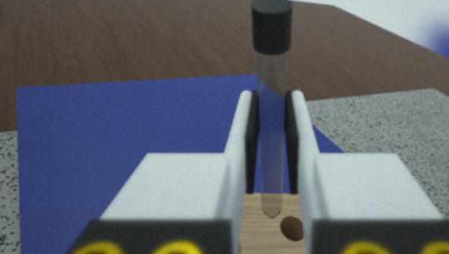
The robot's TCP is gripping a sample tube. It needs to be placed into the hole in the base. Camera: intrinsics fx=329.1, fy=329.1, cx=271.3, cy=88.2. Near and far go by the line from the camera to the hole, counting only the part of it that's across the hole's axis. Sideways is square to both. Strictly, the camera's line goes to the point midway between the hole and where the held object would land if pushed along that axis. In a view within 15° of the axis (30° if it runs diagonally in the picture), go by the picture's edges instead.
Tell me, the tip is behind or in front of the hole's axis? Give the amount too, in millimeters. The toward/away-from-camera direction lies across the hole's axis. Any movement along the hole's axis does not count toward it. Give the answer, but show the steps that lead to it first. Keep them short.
Tip at (271, 216), hole at (293, 228)
Gap along the axis ≈ 8.9 mm
Pushed straight in, it lands at (266, 227)
Its miss has a component of 13.1 px toward the viewer
Scale that way ≈ 1.85 px/mm
Offset = 13.1 / 1.85 = 7.1 mm
=> 7.1 mm in front

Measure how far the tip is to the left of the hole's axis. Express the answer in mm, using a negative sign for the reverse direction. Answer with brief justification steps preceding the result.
Tip at (271, 216), hole at (293, 228)
Gap along the axis ≈ 8.9 mm
Pushed straight in, it lands at (266, 227)
Its miss has a component of 23.8 px to the left
Scale that way ≈ 2.19 px/mm
Offset = 23.8 / 2.19 = 10.9 mm
=> +10.9

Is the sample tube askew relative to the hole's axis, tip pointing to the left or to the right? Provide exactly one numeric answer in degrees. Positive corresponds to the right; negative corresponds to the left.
+12

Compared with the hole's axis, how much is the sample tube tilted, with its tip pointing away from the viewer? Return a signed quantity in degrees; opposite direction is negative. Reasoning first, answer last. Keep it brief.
Tip at (271, 216)
50 mm back along its center line: (271, 140)
If it were straight, that would be at (308, 138)
The difference has a component of 15.0 px toward the viewer
At about 1.87 px/mm, that's 15.0 / 1.87 = 8.0 mm
Its tail end leans asin(8.0 / 50) = 9° that way, so its tip points away from the viewer
=> +9

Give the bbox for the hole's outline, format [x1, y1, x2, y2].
[280, 216, 305, 241]

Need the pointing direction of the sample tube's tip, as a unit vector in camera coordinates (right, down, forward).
[0.00, 0.78, 0.62]

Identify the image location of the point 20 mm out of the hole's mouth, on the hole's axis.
(306, 203)

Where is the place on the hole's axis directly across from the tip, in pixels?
(298, 217)

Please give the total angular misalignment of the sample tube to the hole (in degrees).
16
